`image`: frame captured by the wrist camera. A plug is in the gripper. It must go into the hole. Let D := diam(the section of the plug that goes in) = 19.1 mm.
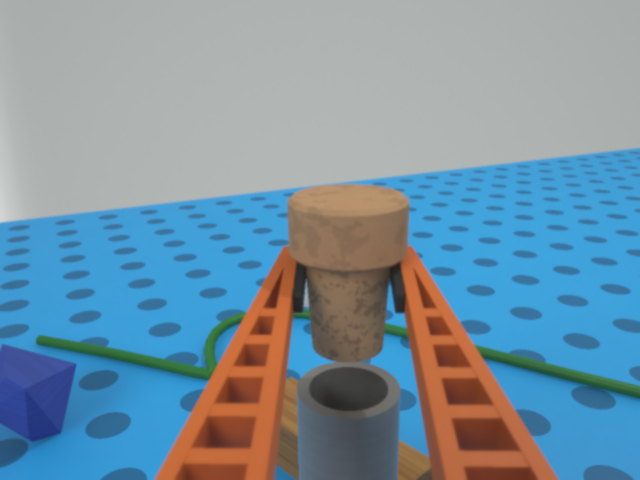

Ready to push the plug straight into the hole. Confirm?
Yes. It's lined up and straight, so push it straight in.
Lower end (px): (347, 344)
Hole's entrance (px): (348, 387)
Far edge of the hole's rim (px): (348, 366)
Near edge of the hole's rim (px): (348, 411)
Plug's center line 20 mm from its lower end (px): (347, 265)
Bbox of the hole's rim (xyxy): [308, 366, 388, 411]
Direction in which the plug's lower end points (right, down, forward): [0.01, 0.95, 0.30]
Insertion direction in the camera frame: [0.01, 0.95, 0.30]
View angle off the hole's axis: 58°
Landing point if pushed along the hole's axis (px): (347, 387)
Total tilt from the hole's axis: 0°
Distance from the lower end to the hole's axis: 0.2 mm
